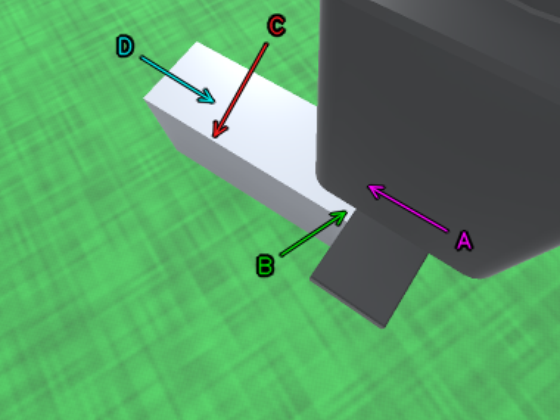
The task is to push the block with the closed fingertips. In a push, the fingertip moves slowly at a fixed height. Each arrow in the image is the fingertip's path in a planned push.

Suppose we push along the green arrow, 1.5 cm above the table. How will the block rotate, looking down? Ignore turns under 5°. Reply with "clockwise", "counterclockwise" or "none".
counterclockwise
